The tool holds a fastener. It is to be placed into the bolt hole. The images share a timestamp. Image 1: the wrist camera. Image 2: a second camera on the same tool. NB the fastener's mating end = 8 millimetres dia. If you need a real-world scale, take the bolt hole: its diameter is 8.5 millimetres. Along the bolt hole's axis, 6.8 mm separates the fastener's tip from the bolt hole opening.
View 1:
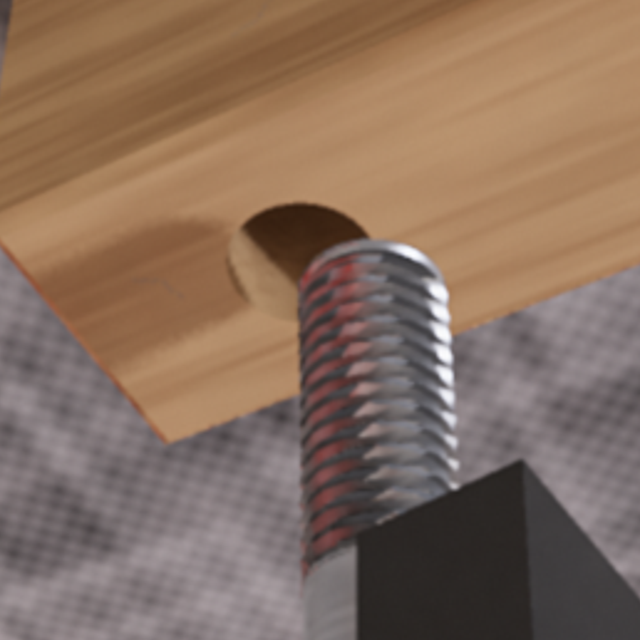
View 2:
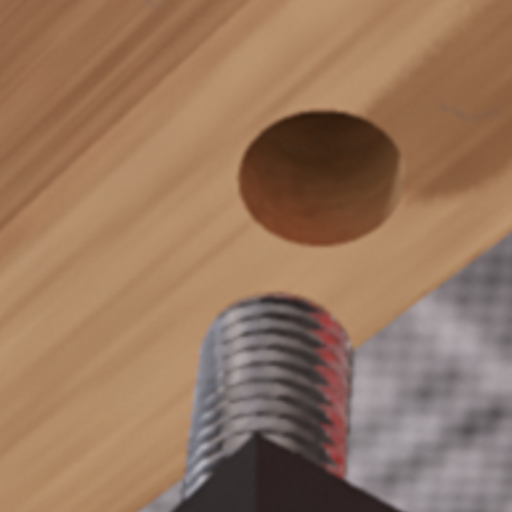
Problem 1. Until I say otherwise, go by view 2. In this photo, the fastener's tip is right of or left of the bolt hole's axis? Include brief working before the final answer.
Leading end at (277, 353), bolt hole at (321, 180)
Gap along the axis ≈ 6.8 mm
Pushed straight in, it lands at (276, 262)
Its miss has a component of 45.9 px left
Scale that way ≈ 19.36 px/mm
Offset = 45.9 / 19.36 = 2.4 mm
=> left
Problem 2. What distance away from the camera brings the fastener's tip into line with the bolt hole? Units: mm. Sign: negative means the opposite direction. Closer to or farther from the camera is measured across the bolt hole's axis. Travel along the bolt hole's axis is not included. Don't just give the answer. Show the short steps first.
View 2: leading end at (277, 353), bolt hole at (321, 180)
View 1: leading end at (372, 288), bolt hole at (302, 264)
Let g be the gap along the axis, d the offset away from view 2's camera, and s the offset to the right in view 2
s ≈ -2.4 mm
In view 2 it looks 8.3 mm out along the axis: 0.63 g + 0.78 d + 0.01 s = 8.3
In view 1 it looks 1.1 mm out along the axis: 0.65 g - 0.73 d - 0.2 s = 1.1
Solving: g = 6.8 mm, d = 5.2 mm
=> -5.2
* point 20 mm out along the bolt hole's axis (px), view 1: (296, 534)
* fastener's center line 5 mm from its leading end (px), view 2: (271, 415)
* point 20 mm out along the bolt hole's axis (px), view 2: (328, 470)
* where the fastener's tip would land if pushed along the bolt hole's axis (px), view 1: (371, 202)
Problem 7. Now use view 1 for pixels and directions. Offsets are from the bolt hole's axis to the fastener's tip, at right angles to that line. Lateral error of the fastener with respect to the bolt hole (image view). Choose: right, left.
Right
